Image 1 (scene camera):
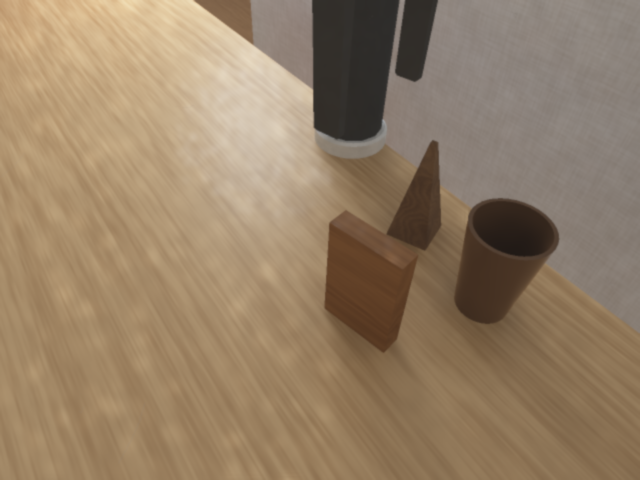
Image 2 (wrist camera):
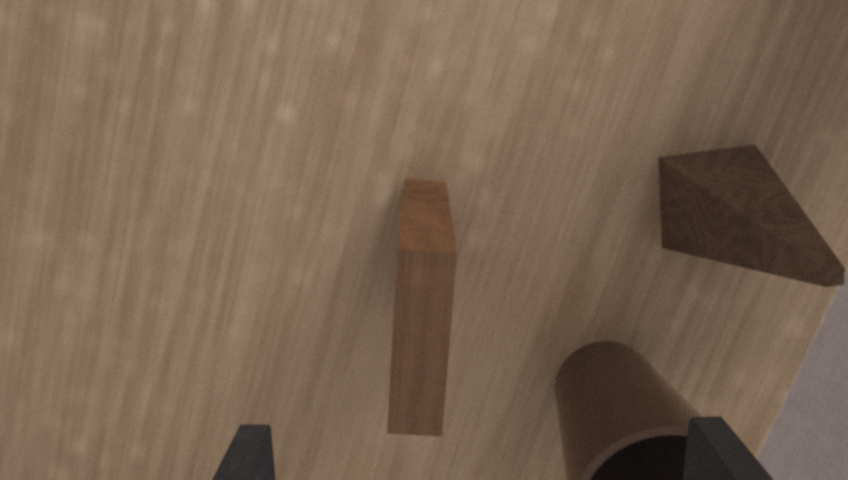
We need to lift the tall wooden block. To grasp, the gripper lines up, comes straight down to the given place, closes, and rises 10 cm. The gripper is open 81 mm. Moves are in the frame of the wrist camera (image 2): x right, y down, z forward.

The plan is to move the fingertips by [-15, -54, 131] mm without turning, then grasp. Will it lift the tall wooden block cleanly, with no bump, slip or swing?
Yes

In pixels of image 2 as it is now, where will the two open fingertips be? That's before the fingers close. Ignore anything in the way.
[306, 211] and [522, 207]

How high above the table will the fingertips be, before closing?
58 mm
